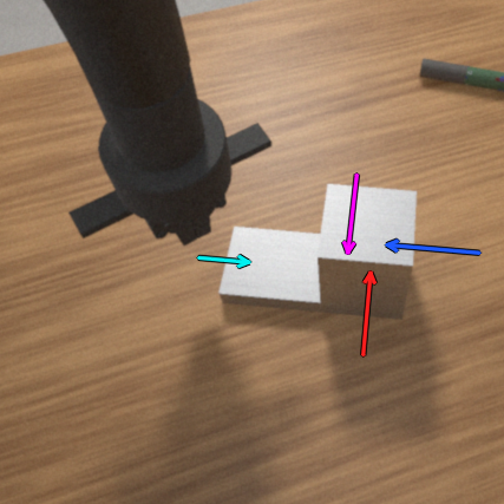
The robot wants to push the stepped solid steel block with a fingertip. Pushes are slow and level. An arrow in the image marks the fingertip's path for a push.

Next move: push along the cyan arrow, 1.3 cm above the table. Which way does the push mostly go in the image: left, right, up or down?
right

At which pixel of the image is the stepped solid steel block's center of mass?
(347, 257)

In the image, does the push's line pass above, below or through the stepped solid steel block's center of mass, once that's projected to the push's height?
Through it

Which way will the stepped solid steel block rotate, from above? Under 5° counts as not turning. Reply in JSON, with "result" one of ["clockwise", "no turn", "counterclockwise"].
{"result": "no turn"}
